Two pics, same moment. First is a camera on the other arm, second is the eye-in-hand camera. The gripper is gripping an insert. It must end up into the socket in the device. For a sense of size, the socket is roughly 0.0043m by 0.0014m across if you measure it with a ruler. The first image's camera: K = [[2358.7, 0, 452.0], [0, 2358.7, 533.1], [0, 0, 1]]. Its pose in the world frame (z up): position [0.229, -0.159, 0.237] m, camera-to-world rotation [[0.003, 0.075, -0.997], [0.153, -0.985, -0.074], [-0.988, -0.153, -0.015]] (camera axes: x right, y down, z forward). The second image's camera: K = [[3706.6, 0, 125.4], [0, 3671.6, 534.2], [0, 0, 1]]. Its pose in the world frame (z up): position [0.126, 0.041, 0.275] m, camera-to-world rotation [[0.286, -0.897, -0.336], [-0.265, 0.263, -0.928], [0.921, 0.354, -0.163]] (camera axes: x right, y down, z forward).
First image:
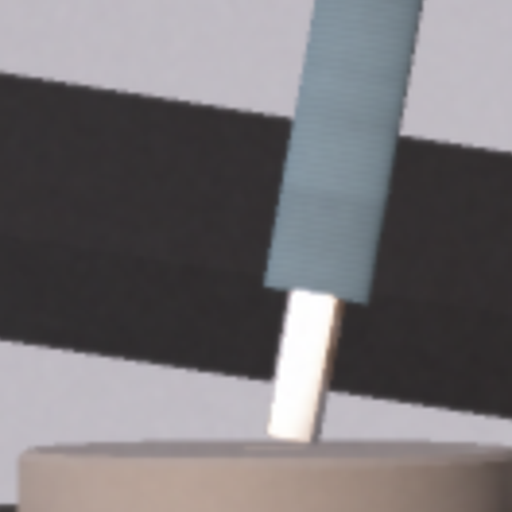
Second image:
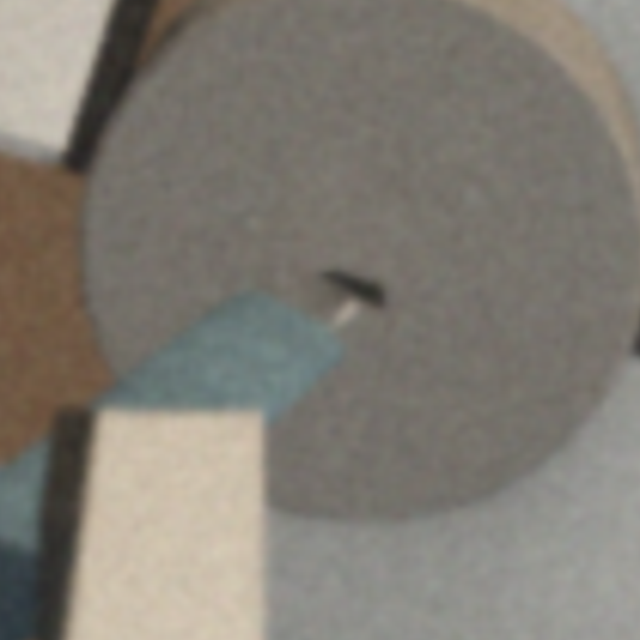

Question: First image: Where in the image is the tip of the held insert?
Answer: (290, 439)
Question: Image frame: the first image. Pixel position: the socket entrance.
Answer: (274, 446)
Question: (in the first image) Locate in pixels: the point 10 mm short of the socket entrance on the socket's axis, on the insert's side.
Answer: (273, 297)
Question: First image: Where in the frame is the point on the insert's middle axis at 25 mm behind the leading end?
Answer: (356, 71)
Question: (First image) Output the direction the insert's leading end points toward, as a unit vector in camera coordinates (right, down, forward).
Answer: [-0.18, 0.98, 0.06]
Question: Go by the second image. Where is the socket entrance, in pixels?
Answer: (350, 288)
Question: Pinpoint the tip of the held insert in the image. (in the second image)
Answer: (331, 290)
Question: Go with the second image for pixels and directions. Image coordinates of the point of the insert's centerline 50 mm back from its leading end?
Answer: (65, 510)
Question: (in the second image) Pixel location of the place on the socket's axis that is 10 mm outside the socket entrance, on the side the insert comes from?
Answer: (339, 332)
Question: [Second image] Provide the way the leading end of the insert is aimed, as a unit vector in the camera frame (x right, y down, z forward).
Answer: [0.29, -0.27, 0.92]
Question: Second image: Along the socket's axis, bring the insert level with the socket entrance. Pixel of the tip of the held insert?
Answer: (331, 288)
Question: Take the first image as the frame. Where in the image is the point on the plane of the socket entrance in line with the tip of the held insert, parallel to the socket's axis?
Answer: (290, 446)
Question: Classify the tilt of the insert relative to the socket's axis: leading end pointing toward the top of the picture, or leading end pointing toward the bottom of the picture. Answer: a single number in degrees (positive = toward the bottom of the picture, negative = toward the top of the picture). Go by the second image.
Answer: 2
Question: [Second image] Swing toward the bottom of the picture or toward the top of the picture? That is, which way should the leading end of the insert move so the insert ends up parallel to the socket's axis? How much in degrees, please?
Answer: up, 2°
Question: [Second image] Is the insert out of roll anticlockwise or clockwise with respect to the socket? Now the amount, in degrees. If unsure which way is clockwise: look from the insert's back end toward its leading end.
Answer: clockwise, 7°
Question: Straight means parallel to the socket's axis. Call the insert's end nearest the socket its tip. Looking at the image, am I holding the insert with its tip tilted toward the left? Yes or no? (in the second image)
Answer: No
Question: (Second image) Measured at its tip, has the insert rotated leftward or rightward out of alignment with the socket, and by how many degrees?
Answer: Rightward, 10°
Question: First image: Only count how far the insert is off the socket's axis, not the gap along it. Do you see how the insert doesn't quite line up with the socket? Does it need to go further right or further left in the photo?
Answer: It needs to go further left.
